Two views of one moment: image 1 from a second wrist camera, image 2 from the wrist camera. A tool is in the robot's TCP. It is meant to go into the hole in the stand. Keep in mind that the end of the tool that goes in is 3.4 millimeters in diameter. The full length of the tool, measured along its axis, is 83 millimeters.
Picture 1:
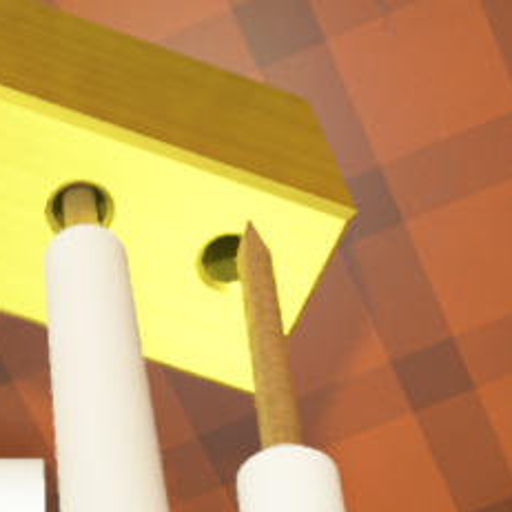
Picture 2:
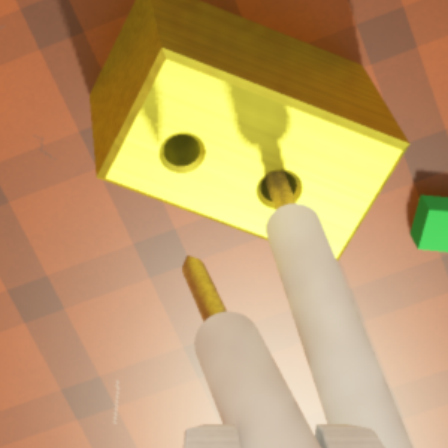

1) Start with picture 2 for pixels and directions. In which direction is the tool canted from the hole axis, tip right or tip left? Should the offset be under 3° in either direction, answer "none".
left

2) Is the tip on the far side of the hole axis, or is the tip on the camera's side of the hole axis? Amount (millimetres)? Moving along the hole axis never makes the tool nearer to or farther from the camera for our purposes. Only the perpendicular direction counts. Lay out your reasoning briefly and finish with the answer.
Picture 2: tip at [188, 256], hole at [182, 152]
Picture 1: tip at [249, 221], hole at [230, 262]
Let g be the gap along the axis, d the offset away from picture 2's camera, and s the offset to the right in picture 2
s ≈ -2.5 mm
In picture 2 it looks 15.2 mm out along the axis: 0.5 g + 0.86 d + 0.01 s = 15.2
In picture 1 it looks -3.3 mm out along the axis: 0.5 g - 0.87 d - 0.02 s = -3.3
Solving: g = 12.0 mm, d = 10.7 mm
=> 10.7 mm to the far side

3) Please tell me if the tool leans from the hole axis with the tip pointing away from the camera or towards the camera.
away
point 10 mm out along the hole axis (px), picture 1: [243, 312]
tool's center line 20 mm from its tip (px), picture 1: [272, 379]
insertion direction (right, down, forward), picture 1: [0.00, -0.38, 0.92]
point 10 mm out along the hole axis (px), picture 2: [190, 186]
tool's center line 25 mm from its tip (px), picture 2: [218, 324]
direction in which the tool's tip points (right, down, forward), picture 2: [-0.03, -0.13, 0.99]
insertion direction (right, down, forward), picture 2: [0.00, -0.38, 0.92]
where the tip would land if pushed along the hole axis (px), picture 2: [179, 213]
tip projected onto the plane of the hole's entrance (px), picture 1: [232, 167]
